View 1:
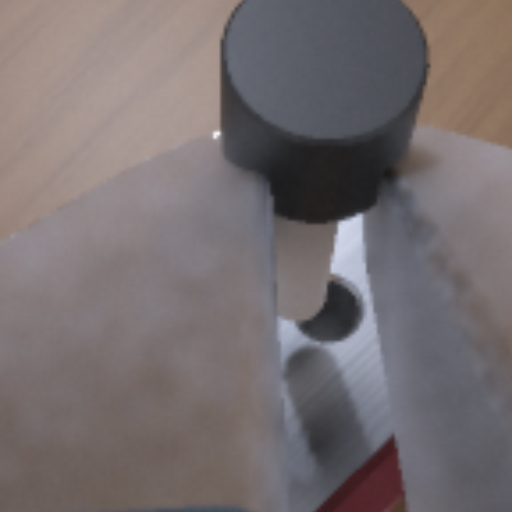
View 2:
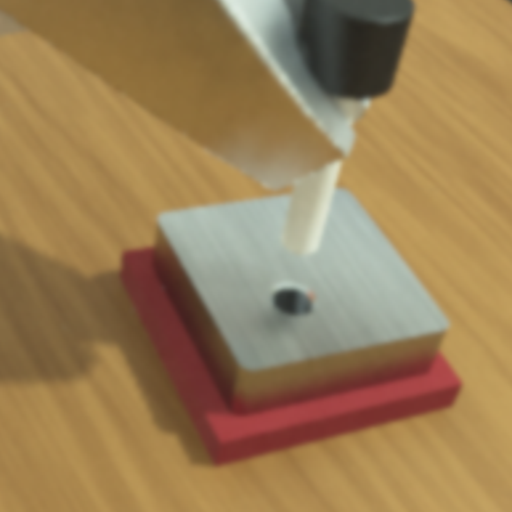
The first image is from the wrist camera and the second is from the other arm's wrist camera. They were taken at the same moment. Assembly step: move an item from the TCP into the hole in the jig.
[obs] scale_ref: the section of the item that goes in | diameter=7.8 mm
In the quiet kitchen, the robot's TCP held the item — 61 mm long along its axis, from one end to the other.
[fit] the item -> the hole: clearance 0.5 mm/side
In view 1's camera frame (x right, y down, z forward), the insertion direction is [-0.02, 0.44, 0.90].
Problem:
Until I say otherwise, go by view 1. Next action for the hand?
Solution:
Swing the item's tail end 3 degrees left, pivoting on its bottom. Move the item 4 mm right and 3 mm farther from the camera. Then guide it straight in.
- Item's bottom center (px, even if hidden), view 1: (295, 296)
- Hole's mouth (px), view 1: (327, 308)
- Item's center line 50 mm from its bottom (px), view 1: (318, 109)
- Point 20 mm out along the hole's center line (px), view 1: (331, 253)
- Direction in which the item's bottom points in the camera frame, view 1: [-0.07, 0.44, 0.89]
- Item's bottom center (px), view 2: (298, 245)
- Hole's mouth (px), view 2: (293, 298)
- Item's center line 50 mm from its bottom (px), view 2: (350, 42)
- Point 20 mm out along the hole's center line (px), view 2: (311, 226)
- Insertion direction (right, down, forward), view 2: [-0.14, 0.64, 0.76]
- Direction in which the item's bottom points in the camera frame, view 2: [-0.13, 0.60, 0.79]
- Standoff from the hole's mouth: 11 mm
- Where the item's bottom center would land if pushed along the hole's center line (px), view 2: (289, 282)
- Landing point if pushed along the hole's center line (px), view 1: (295, 323)
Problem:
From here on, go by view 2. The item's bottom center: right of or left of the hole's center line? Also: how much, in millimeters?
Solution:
Left, 2 mm
